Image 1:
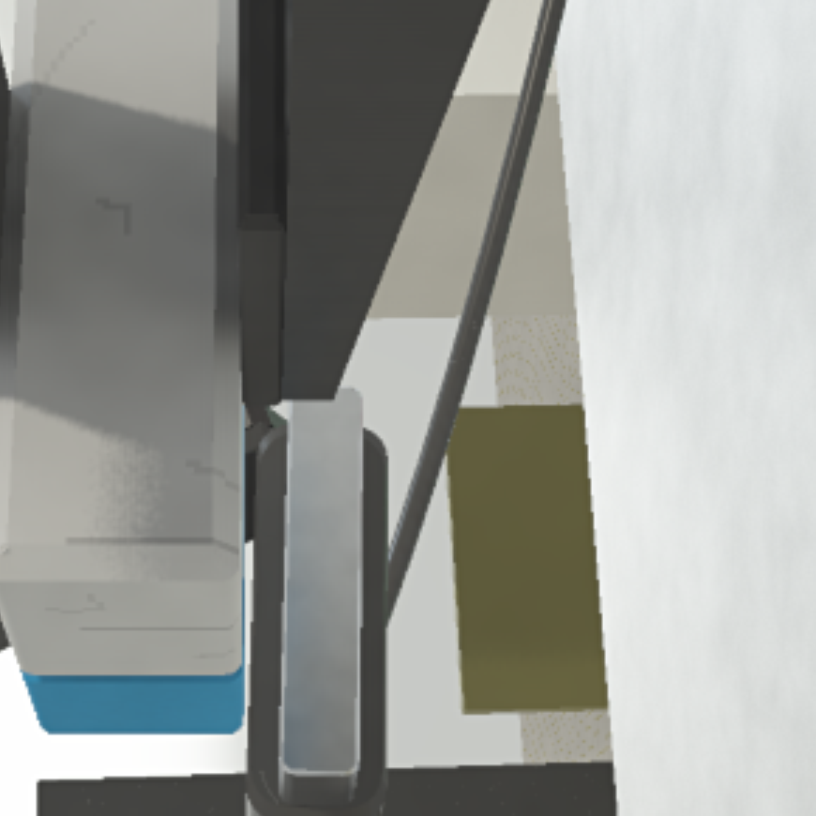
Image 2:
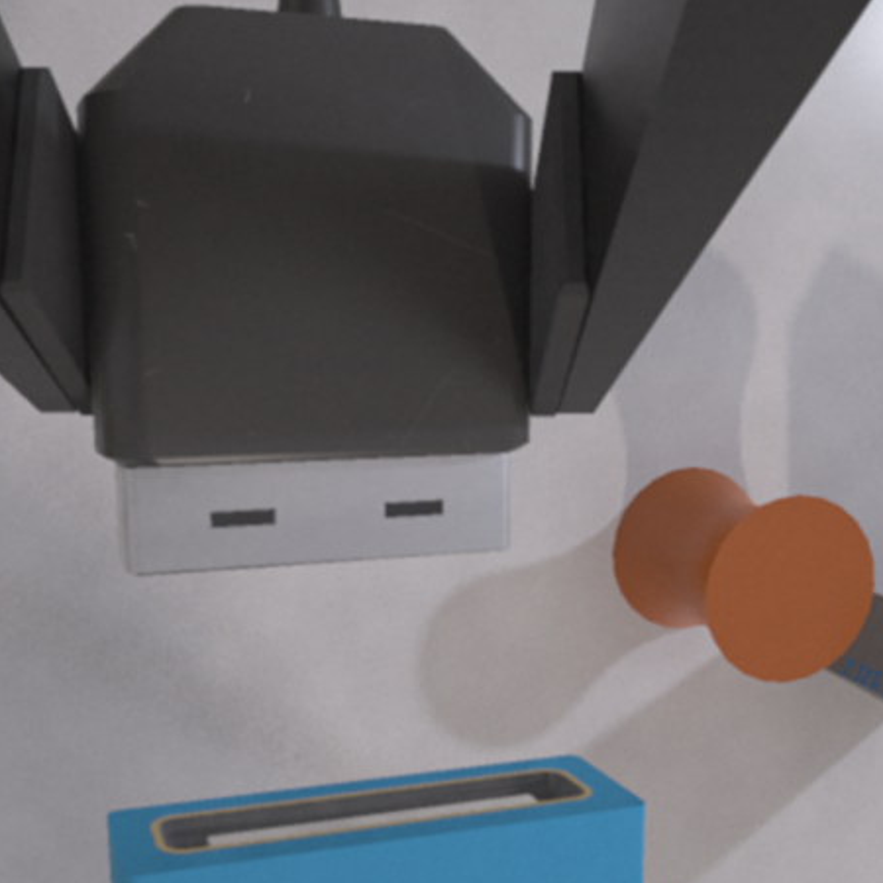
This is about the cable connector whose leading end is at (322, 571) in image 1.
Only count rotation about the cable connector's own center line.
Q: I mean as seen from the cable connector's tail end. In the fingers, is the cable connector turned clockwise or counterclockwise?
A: Counterclockwise

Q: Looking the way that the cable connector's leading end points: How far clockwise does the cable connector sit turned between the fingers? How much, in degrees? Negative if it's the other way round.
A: -20.1

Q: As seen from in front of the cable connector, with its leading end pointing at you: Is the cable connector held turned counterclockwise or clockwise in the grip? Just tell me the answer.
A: Clockwise

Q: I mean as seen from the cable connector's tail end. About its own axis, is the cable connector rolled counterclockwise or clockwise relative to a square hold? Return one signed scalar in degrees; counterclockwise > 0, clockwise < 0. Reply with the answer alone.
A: 20.1
